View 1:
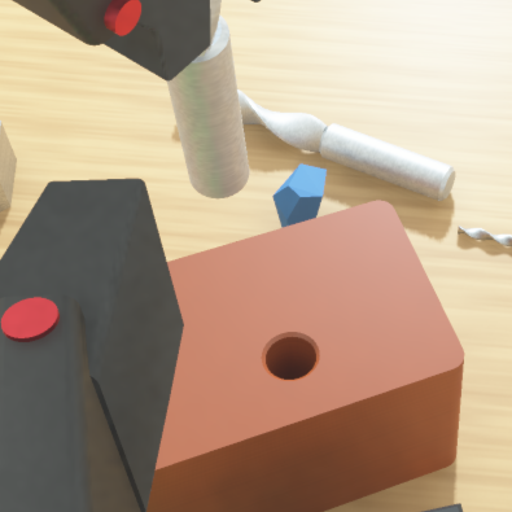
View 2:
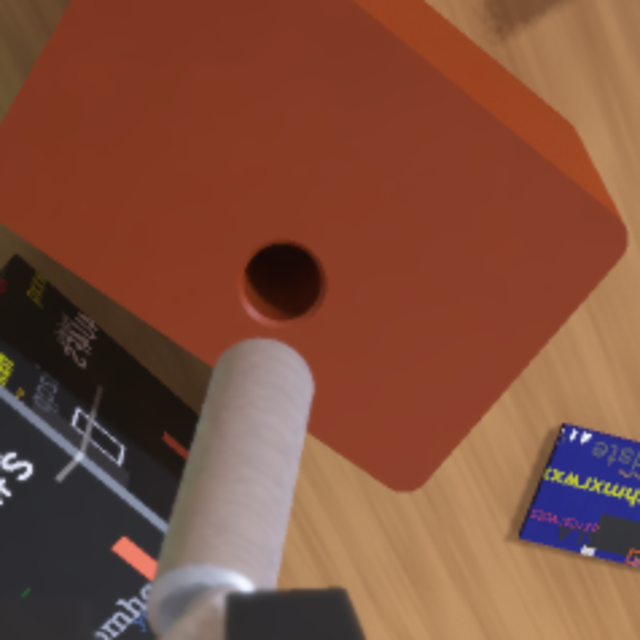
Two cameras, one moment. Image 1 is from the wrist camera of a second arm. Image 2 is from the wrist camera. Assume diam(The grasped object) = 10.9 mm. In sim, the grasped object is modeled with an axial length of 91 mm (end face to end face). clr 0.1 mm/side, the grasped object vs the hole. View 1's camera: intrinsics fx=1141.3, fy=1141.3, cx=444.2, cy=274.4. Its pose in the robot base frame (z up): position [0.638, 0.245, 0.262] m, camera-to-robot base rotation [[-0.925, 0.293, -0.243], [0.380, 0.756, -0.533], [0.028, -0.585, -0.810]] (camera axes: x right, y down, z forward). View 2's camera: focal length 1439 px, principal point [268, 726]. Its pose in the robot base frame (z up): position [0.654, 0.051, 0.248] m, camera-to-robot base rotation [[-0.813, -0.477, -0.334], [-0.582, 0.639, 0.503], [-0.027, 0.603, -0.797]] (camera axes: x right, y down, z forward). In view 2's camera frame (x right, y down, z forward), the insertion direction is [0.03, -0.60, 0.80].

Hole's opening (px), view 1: [290, 356]
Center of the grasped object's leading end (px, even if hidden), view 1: [219, 176]
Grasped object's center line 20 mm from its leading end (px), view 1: [207, 111]
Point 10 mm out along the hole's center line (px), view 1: [286, 331]
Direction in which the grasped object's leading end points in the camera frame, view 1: [-0.07, 0.46, 0.88]
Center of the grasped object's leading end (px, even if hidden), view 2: [263, 379]
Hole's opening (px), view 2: [281, 284]
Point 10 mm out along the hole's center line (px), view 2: [280, 311]
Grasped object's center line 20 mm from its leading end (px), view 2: [238, 485]
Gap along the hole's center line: 0.0547 m
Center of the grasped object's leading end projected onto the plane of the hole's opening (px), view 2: [275, 214]
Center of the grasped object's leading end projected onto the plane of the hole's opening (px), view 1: [252, 338]

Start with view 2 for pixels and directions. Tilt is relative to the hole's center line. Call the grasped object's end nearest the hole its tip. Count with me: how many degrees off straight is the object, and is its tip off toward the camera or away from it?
7 degrees, toward the camera.

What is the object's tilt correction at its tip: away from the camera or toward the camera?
The tip needs 7° away from the camera.

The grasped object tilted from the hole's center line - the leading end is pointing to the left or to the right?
Right

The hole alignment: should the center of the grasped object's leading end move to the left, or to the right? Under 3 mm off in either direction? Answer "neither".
neither

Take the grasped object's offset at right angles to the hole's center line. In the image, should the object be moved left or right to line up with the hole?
Right

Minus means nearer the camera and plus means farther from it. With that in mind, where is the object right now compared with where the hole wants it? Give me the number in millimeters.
-9.7 mm

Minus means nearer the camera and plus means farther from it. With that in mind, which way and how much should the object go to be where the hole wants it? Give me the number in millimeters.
+9.7 mm
